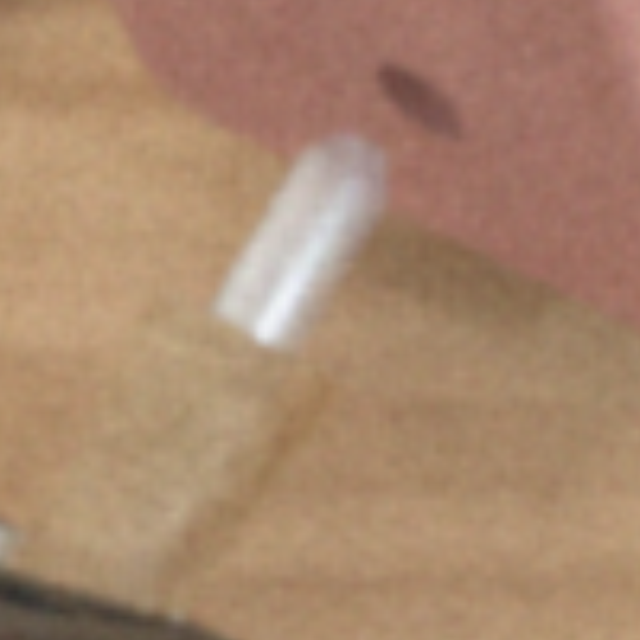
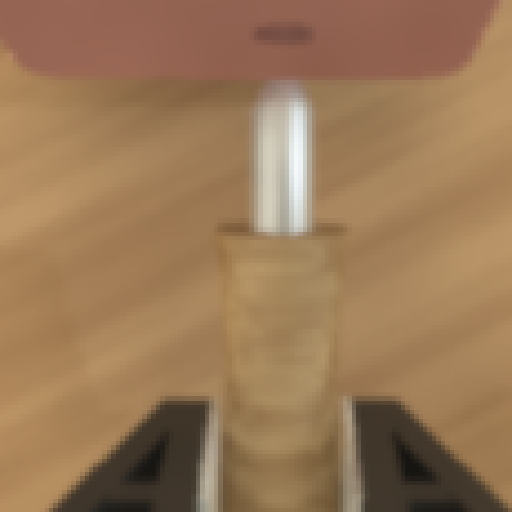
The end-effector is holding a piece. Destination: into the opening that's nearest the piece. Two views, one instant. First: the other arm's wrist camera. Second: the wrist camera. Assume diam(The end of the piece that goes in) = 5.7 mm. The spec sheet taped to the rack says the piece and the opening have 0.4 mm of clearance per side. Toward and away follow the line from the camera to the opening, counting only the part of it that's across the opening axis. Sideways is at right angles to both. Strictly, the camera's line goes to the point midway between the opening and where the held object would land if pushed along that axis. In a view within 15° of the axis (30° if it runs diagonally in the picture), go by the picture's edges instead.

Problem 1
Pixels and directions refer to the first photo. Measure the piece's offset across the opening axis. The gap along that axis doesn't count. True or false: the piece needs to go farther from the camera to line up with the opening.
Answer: True

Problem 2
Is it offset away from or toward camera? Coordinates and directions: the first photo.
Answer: Toward

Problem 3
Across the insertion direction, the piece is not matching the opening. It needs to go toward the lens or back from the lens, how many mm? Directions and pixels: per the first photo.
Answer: Back from the lens, 1 mm.

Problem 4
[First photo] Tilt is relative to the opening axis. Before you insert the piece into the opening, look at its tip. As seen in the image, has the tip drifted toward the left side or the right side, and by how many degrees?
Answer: The left side, 9 degrees

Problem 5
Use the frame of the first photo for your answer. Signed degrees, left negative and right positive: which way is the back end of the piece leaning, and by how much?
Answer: +9°

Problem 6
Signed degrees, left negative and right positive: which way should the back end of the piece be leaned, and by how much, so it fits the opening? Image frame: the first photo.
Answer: -9°

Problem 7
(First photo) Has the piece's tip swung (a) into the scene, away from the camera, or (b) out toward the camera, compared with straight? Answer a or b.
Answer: b

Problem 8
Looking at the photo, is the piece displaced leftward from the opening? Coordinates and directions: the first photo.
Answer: Yes

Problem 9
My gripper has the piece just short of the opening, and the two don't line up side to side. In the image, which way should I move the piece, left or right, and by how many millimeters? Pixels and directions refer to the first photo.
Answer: Right, 1 mm
